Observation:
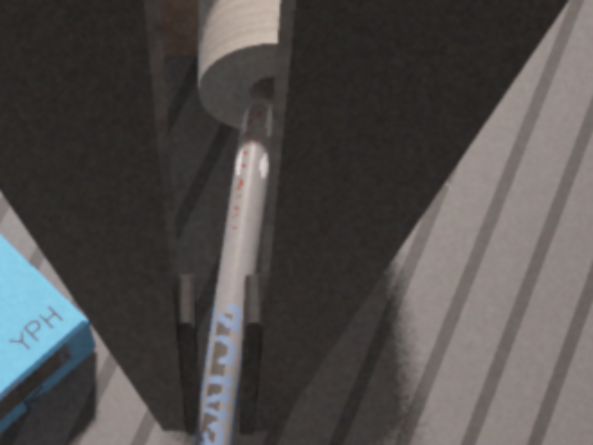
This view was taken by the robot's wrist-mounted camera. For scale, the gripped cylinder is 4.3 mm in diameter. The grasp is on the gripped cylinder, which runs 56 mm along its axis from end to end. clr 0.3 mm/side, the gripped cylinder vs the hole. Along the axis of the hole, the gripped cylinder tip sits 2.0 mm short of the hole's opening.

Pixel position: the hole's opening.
(272, 90)
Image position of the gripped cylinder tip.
(261, 106)
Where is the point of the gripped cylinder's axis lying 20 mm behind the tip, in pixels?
(239, 255)
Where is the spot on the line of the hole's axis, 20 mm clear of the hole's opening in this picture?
(274, 235)
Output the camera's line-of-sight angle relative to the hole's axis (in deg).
55
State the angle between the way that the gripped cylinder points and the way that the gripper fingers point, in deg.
96
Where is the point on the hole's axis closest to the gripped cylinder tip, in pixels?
(272, 104)
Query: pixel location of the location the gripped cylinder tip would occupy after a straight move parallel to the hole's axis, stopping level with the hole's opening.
(261, 93)
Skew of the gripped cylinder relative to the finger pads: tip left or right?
Right
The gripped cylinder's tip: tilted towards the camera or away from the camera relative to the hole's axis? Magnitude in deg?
3 degrees towards
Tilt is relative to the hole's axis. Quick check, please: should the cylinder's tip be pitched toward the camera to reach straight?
No
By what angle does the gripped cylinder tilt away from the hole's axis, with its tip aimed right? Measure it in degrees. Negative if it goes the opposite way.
8
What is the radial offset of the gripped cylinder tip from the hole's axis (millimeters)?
1
